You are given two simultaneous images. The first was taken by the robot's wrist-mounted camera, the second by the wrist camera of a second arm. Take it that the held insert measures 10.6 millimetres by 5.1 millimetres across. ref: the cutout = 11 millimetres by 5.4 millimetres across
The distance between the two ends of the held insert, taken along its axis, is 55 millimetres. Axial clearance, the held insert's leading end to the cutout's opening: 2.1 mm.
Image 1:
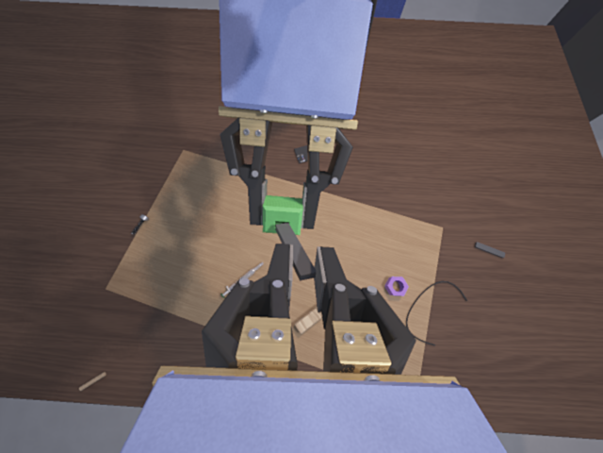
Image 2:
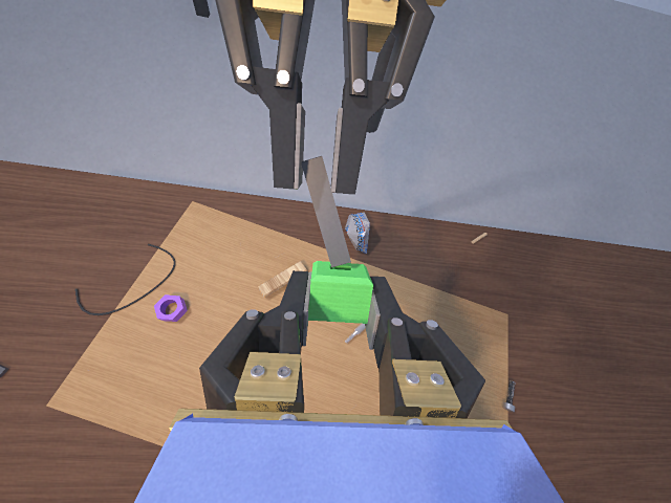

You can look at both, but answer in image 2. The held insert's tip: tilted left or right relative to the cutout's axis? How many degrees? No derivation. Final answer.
Right, 21°
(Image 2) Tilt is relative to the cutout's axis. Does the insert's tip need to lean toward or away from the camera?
It needs to lean away from the camera.
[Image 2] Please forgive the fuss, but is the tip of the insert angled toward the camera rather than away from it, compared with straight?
Yes
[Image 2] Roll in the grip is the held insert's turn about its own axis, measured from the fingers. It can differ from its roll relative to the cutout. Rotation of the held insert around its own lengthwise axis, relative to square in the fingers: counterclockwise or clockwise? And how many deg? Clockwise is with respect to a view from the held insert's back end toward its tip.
Clockwise, 1°
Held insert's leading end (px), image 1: (281, 226)
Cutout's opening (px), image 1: (282, 224)
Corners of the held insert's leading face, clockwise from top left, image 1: (275, 224), (288, 222), (288, 228), (275, 229)
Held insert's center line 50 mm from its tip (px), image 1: (305, 271)
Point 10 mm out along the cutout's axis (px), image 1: (281, 231)
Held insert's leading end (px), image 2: (341, 263)
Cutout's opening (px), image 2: (341, 267)
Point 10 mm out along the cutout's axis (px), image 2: (342, 249)
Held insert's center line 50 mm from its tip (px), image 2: (314, 168)
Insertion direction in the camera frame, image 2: [-0.09, 0.94, 0.32]
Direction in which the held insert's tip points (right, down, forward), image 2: [0.27, 0.94, 0.23]
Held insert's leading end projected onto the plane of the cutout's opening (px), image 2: (340, 267)
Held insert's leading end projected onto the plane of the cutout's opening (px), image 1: (282, 224)
